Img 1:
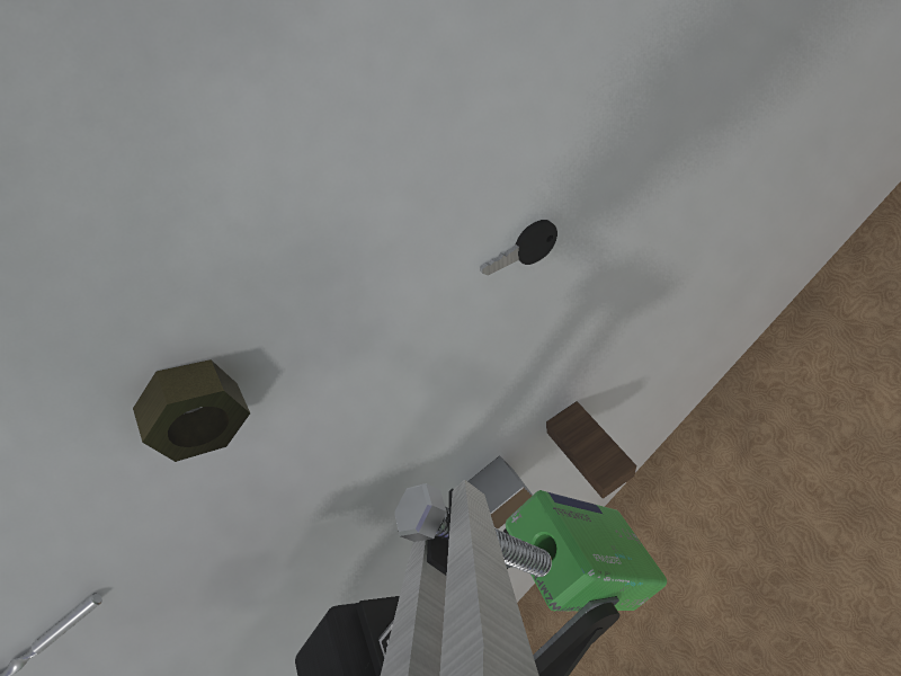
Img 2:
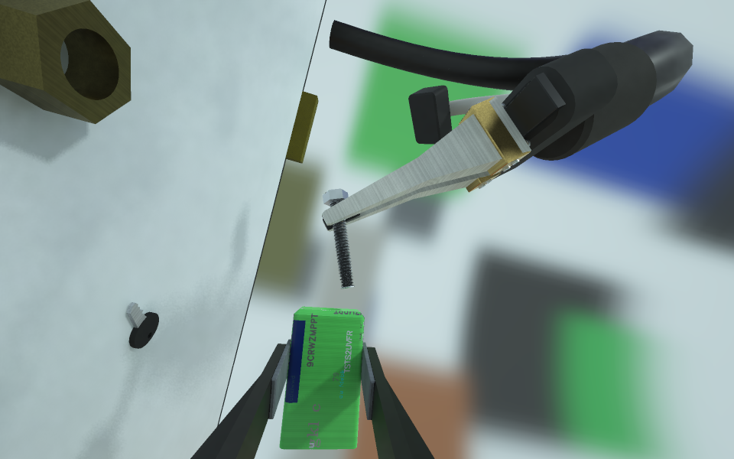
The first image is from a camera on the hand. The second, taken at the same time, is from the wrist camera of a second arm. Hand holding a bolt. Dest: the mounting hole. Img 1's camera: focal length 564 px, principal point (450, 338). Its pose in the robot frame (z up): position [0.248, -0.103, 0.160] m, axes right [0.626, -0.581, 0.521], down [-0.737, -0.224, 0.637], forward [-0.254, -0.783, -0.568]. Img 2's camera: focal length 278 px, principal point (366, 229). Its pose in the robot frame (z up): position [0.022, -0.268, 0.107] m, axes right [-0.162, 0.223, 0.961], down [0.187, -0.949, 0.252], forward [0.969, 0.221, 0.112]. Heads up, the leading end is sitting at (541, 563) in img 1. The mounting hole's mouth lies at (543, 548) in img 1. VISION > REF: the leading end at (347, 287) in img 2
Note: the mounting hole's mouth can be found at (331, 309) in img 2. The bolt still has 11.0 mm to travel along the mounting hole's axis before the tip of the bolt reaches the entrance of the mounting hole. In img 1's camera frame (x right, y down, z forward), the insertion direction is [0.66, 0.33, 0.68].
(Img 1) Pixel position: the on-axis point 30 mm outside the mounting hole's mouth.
(487, 540)
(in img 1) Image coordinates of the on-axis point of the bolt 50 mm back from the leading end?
(420, 512)
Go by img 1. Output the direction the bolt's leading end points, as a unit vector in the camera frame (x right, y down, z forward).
[0.70, 0.47, 0.53]
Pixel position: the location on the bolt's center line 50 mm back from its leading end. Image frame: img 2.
(335, 198)
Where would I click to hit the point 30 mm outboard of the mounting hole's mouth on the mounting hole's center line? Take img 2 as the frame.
(335, 250)
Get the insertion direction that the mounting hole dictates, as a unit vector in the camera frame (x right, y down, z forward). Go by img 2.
[-0.06, 0.98, -0.20]
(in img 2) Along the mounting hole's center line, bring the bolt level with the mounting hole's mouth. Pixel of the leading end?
(346, 309)
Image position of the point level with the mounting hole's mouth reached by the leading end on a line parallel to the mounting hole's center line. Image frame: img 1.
(561, 565)
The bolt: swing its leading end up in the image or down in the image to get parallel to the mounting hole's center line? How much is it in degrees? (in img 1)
up, 10.4°
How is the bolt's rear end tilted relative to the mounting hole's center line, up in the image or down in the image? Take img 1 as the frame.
up
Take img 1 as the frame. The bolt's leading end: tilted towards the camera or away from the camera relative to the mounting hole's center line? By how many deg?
towards, 6.2°
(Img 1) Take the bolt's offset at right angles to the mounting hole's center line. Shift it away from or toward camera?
Away
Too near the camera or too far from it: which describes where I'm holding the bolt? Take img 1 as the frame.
Too near the camera.
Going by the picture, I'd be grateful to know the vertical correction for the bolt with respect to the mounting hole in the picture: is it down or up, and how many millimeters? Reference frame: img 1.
Up, 5 mm
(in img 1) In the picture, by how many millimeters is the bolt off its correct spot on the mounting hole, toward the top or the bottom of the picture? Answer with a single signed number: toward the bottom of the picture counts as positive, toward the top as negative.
+5 mm
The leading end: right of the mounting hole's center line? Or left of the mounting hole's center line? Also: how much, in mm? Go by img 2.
right, 8 mm
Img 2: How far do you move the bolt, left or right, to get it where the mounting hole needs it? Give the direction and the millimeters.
8 mm left
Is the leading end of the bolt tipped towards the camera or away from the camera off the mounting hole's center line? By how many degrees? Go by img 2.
towards, 1.6°
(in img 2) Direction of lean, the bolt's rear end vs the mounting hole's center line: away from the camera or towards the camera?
away
